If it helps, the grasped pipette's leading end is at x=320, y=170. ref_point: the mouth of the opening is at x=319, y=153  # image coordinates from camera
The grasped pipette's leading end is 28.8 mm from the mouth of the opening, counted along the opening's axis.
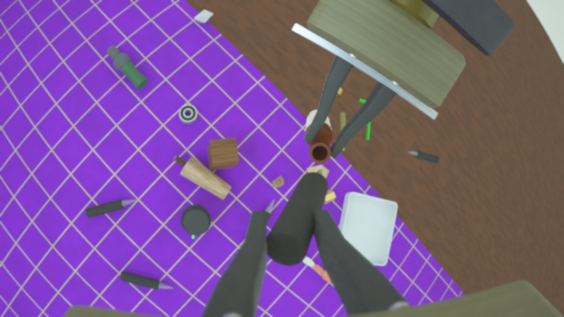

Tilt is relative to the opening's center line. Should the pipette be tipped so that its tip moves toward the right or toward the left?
Its tip should move toward the left.

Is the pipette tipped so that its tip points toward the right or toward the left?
Its tip points toward the right.

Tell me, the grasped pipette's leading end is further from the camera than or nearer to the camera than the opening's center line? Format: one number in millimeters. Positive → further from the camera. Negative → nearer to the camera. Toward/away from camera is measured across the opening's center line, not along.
3.1

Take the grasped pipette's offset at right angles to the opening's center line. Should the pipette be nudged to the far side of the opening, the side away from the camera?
No
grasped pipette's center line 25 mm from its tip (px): x=313, y=185
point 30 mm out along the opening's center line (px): x=320, y=166
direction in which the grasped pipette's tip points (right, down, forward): [0.26, -0.30, 0.92]
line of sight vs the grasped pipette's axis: 22 deg
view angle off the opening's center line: 17 deg
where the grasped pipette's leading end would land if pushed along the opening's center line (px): x=319, y=157
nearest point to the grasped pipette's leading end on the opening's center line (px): x=320, y=166
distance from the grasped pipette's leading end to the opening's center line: 3.1 mm
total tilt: 9 deg
